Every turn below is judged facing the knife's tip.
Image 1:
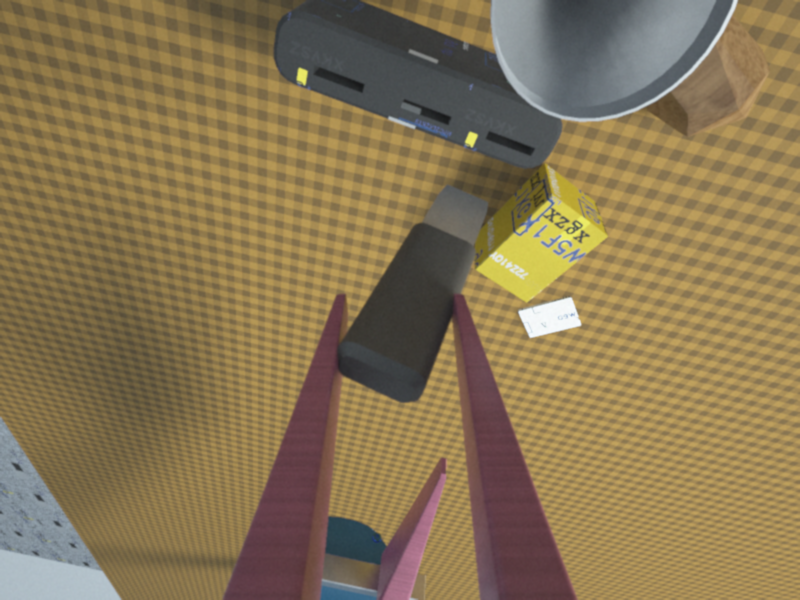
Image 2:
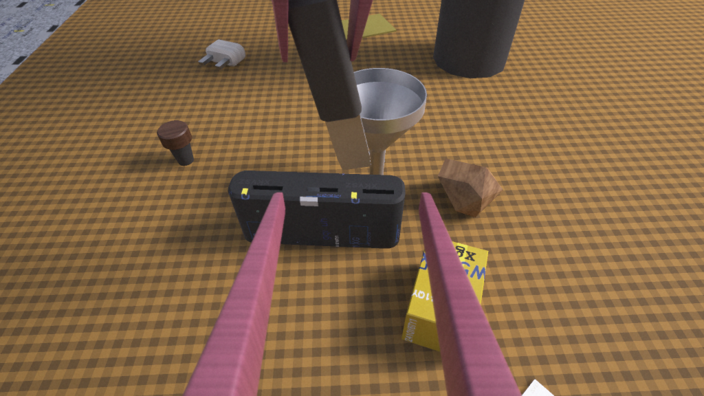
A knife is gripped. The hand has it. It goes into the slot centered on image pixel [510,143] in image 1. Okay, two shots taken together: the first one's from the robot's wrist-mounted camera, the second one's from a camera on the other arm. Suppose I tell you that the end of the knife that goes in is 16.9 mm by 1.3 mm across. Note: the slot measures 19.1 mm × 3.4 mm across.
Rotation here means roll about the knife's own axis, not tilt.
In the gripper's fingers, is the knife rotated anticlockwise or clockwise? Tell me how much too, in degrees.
16.8 degrees anticlockwise
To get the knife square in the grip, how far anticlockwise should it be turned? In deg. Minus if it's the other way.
-16.8
